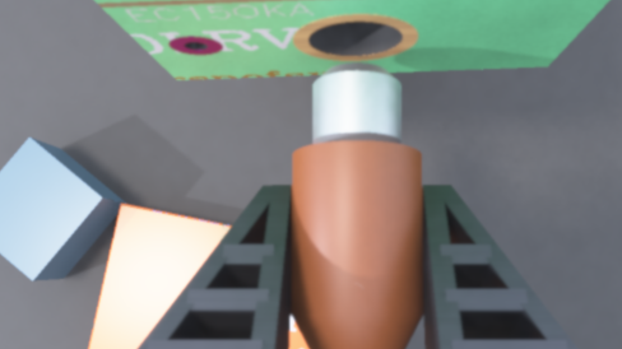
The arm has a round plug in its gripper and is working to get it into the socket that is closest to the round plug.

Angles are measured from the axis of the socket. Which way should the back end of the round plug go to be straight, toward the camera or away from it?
Away from the camera, by 3°.
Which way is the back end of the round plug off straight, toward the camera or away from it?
Toward the camera, by 3°.
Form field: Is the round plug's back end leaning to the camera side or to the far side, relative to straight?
The back end leans 3° to the camera side.
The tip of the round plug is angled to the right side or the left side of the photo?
It is angled to the right side.
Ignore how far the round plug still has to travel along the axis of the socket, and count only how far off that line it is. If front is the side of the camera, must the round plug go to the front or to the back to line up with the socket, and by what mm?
To the front, 4 mm.
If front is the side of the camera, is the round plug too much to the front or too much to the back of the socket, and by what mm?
Too much to the back, 4 mm.
